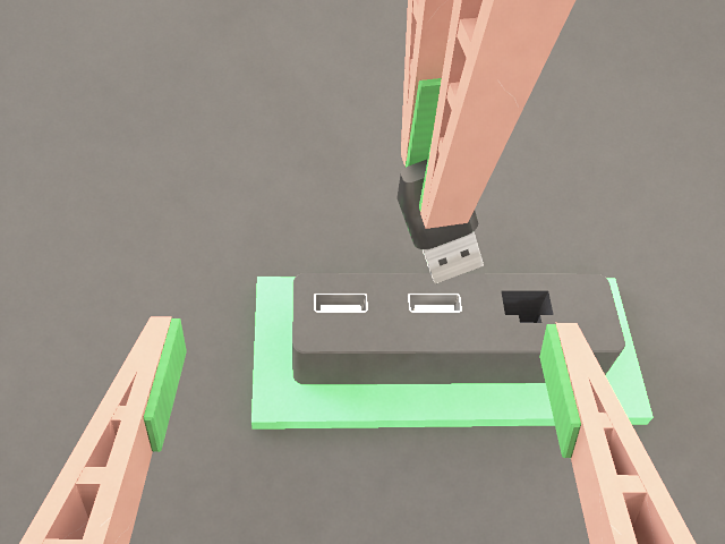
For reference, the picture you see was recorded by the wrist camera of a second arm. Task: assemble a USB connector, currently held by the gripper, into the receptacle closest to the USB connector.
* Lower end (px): (457, 269)
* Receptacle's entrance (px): (434, 302)
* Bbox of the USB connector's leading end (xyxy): [430, 255, 484, 284]
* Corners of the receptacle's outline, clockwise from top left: (409, 294), (458, 294), (460, 311), (410, 311)
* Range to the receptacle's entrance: 19.4 cm
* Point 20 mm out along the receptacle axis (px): (447, 254)
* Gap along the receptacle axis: 12.5 mm
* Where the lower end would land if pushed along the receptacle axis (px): (448, 299)
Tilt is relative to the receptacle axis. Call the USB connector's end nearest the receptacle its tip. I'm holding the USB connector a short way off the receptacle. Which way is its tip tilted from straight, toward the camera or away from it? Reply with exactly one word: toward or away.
toward
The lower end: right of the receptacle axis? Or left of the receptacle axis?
Right
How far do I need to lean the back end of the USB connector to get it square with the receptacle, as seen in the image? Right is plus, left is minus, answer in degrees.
25°
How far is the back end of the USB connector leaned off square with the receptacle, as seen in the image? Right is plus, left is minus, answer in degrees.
-25°
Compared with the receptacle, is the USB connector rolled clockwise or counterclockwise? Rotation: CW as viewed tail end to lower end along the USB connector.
Counterclockwise
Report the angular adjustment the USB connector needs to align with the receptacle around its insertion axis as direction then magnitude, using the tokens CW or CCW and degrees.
CW 10
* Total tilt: 26°
